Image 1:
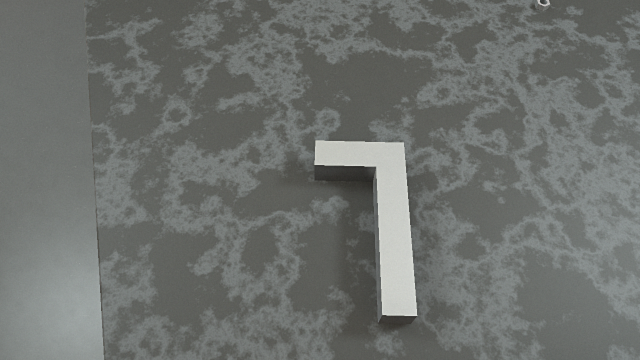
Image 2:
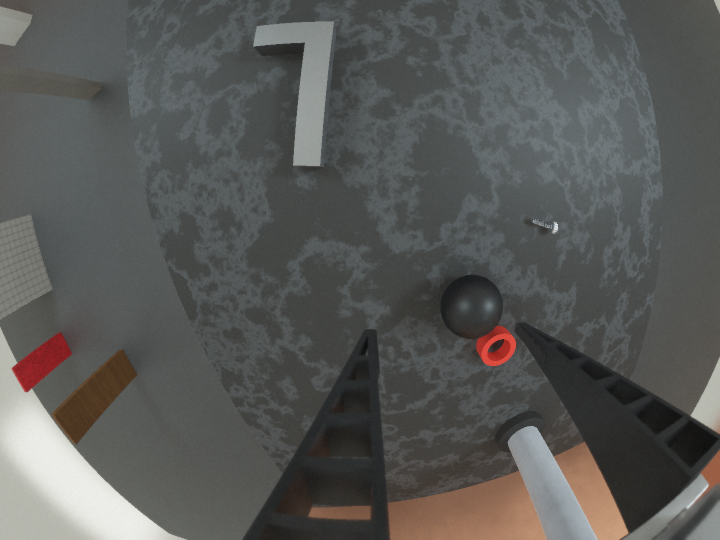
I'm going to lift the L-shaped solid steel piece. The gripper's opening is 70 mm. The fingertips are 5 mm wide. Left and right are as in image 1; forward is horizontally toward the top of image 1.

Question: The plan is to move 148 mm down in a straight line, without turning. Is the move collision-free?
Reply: Yes.
